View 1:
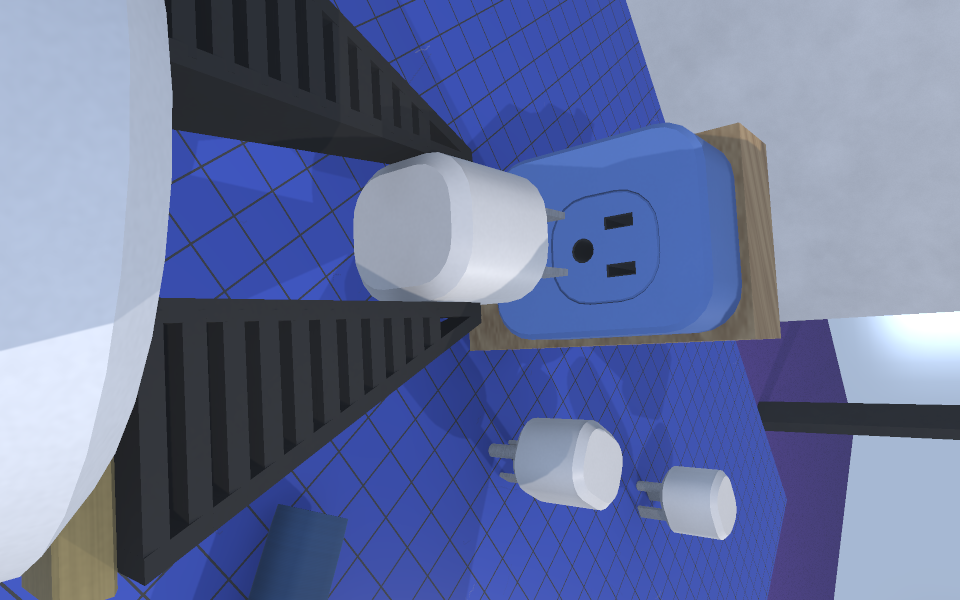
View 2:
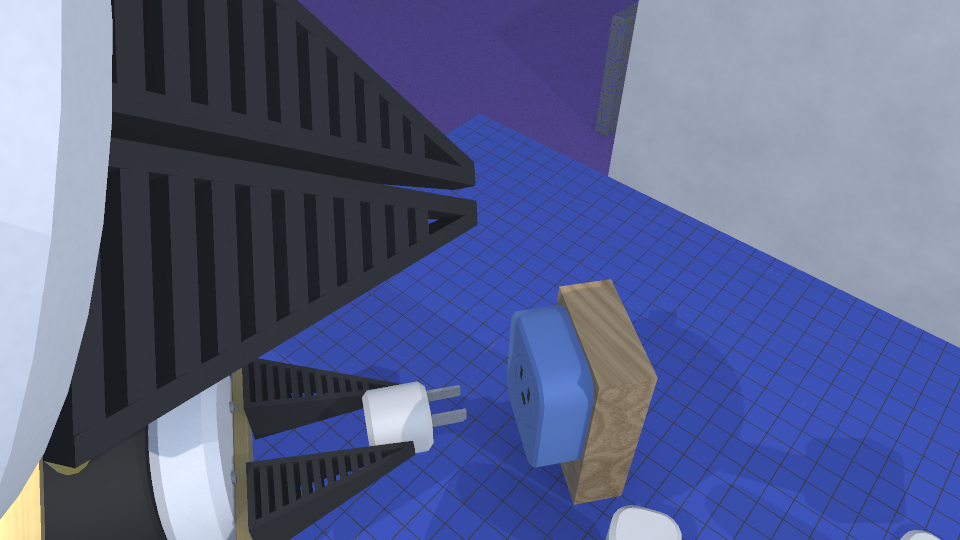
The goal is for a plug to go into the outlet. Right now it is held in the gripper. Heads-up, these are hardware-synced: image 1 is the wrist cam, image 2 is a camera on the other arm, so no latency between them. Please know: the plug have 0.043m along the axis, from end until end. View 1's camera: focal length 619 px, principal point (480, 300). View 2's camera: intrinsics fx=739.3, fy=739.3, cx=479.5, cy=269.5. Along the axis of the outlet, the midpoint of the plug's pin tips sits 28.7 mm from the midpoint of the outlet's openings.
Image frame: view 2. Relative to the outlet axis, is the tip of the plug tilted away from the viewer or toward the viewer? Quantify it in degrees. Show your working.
If it were straight, the plug would be seen about 84° from end-on
It's seen about 83° from end-on
Its back end leans 84 - 83 = 1° toward the viewer, so its tip points away from the viewer
Answer: 1° away
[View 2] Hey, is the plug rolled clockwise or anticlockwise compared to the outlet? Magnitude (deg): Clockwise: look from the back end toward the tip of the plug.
1° clockwise
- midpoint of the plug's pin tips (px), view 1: (536, 248)
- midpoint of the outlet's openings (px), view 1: (602, 247)
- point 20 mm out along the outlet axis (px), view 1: (561, 239)
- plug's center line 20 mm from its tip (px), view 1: (481, 240)
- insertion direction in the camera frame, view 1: [0.64, 0.04, 0.77]
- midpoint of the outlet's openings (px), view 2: (524, 390)
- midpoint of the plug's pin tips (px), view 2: (463, 408)
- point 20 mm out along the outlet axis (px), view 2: (481, 397)
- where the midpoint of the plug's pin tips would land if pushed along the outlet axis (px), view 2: (525, 398)
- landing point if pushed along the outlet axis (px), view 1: (597, 260)
